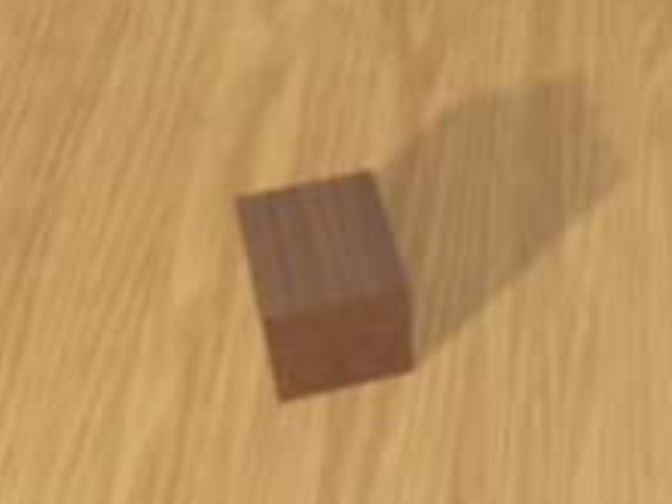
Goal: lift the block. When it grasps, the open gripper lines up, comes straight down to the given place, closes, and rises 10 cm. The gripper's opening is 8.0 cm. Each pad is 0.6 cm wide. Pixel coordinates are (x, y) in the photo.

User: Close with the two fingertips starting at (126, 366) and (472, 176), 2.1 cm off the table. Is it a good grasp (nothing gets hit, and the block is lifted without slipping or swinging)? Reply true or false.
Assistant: true
